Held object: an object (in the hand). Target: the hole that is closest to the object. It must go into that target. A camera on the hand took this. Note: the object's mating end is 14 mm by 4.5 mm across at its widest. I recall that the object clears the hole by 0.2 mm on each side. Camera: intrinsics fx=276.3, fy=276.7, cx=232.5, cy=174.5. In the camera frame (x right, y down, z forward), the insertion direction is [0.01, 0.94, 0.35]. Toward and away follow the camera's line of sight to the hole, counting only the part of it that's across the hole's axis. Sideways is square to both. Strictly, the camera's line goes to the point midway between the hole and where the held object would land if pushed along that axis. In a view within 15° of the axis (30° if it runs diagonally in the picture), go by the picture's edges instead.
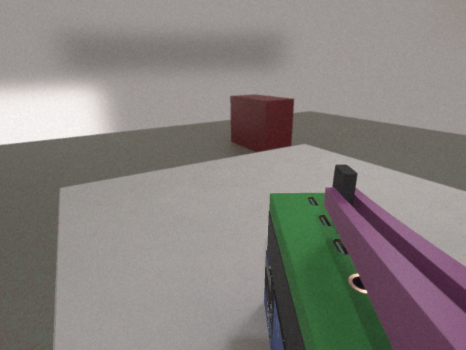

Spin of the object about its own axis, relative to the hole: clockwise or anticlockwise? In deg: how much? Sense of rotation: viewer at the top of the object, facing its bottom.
0°

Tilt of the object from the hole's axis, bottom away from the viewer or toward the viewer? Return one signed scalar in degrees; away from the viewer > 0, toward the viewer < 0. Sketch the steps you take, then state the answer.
If it were straight, the object would be seen about 60° from end-on
It's seen about 60° from end-on
Its top leans 60 - 60 = 0°
Answer: 0

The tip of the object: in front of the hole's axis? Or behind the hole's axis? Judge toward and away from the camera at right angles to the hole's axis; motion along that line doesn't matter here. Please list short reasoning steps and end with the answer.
Bottom at (337, 229), hole at (340, 246)
Gap along the axis ≈ 7.3 mm
Pushed straight in, it lands at (335, 239)
Its miss has a component of 5.8 px away from the viewer
Scale that way ≈ 0.92 px/mm
Offset = 5.8 / 0.92 = 6.3 mm
Answer: behind
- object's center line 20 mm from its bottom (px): (341, 198)
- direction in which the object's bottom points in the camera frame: [0.01, 0.94, 0.35]
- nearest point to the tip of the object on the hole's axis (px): (341, 235)
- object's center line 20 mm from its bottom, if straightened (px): (341, 198)
